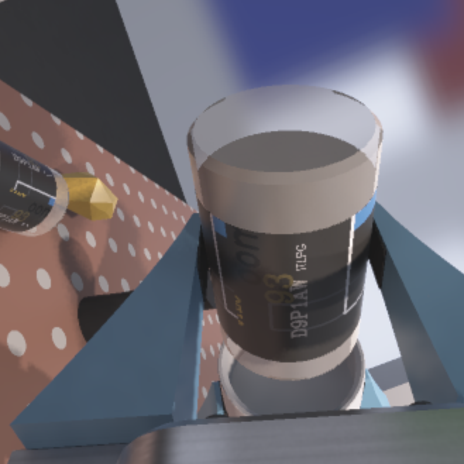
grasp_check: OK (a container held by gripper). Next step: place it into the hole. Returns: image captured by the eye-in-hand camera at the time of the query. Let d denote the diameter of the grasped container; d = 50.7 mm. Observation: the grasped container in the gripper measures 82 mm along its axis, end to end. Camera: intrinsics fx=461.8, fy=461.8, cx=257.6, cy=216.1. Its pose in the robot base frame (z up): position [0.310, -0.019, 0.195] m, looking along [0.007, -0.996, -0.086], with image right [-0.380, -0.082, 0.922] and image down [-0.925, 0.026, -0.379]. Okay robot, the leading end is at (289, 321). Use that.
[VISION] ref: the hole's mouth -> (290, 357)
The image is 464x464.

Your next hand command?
It's lined up and straight, so guide it straight in.
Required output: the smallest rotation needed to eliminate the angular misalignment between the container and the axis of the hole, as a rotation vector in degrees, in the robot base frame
[0, 0, 0]
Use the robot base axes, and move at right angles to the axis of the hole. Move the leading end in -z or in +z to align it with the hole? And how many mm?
+z, 0.3 mm
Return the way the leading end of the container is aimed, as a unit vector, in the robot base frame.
[-0.74, -0.61, -0.29]
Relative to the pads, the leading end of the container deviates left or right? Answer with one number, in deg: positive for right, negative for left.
0
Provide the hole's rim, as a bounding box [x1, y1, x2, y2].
[226, 307, 356, 420]
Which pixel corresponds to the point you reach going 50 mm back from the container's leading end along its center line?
(286, 216)
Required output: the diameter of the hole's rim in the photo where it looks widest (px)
130 px
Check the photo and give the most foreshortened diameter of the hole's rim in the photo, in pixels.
112 px
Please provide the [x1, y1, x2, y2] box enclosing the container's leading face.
[226, 275, 353, 377]
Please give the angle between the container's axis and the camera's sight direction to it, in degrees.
38°
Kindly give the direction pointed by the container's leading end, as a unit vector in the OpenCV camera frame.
[0.06, 0.77, 0.63]
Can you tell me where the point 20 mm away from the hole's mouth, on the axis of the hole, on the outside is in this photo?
(290, 326)
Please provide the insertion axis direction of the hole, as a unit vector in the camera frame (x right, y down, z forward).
[0.06, 0.77, 0.63]
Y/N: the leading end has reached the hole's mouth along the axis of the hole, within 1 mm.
no
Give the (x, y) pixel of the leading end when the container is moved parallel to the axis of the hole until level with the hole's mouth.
(290, 357)
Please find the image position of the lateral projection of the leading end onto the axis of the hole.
(289, 321)
